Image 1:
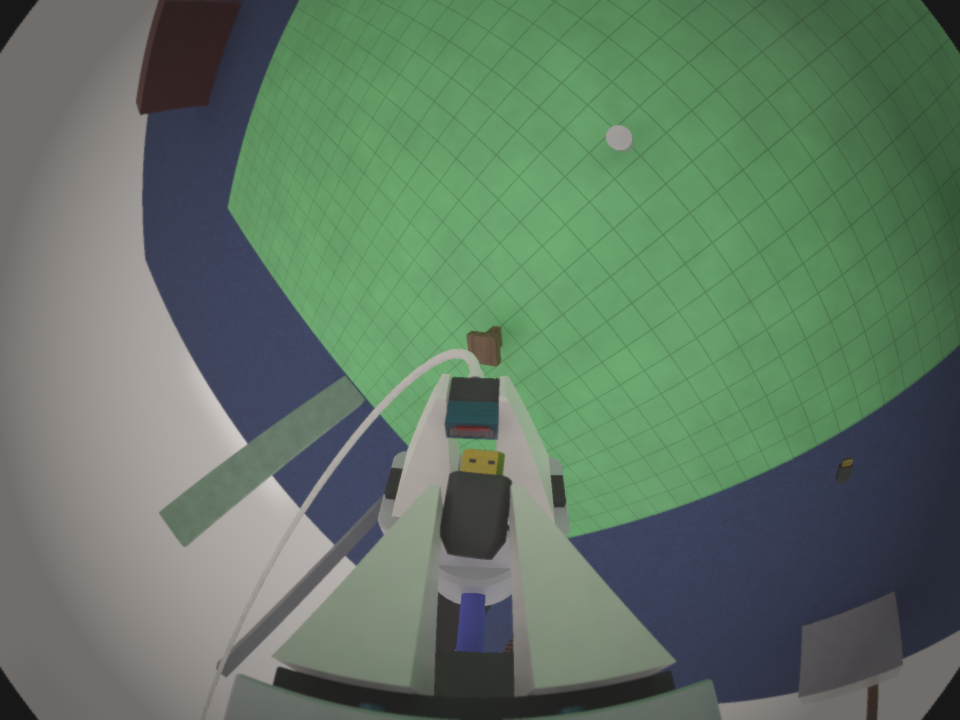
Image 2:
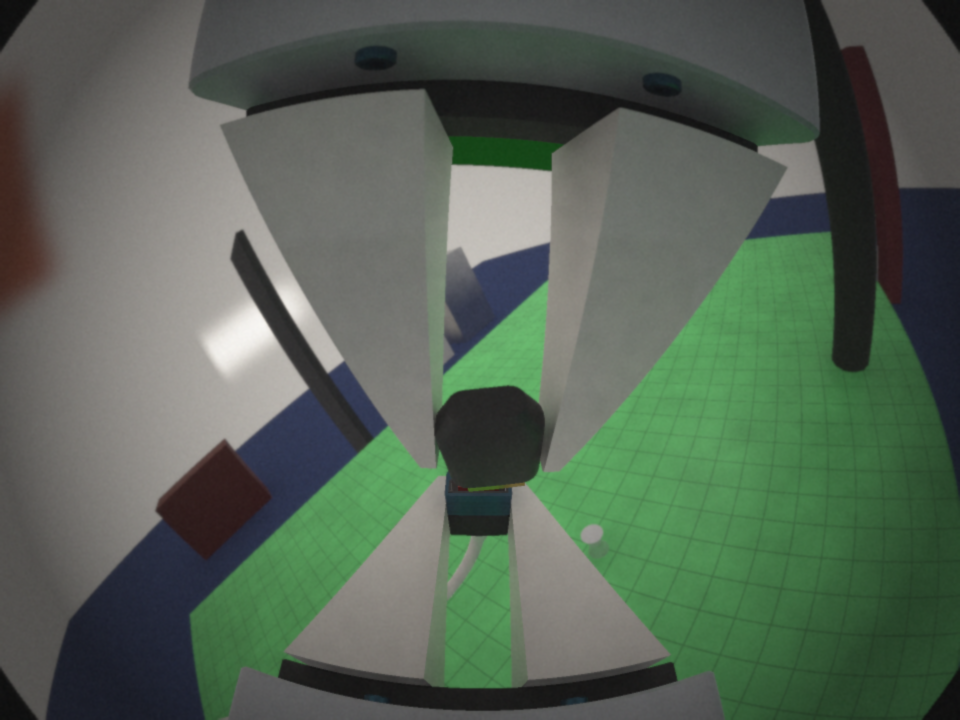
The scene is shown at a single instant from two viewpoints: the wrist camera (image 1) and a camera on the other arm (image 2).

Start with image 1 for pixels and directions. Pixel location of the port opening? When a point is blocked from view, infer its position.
[471, 431]

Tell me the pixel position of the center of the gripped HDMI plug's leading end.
[484, 452]

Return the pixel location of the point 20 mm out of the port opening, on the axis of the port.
[467, 481]

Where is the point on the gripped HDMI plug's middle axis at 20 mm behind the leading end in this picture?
[476, 510]

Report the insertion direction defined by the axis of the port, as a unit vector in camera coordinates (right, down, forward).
[0.05, -0.62, 0.78]

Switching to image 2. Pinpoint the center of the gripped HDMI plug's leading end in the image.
[496, 481]

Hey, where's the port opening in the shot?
[478, 483]

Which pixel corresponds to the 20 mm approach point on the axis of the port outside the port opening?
[477, 432]

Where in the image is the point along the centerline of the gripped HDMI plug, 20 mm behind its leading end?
[491, 444]

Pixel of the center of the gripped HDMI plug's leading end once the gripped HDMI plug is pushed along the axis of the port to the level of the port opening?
[495, 494]

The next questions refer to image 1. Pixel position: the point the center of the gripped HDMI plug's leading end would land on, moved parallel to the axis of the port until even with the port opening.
[484, 438]

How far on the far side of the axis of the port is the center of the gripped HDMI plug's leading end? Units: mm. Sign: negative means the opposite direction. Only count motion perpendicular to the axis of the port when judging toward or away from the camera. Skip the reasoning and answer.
3.4

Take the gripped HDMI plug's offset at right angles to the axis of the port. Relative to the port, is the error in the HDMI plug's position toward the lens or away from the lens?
Away from the lens

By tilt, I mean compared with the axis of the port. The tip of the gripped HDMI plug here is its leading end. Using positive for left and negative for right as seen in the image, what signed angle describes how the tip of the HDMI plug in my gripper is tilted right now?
-4°

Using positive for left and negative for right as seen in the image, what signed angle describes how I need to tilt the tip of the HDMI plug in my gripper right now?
4°

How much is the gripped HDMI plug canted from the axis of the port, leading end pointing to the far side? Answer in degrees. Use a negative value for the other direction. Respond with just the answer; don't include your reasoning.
-15

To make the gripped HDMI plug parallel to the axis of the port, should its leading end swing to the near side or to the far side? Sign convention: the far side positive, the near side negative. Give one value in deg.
15

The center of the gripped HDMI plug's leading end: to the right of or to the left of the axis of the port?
right

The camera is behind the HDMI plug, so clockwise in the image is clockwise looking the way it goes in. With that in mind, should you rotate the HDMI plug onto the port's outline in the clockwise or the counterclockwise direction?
Rotate it in the clockwise direction.

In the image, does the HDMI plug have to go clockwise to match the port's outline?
Yes.
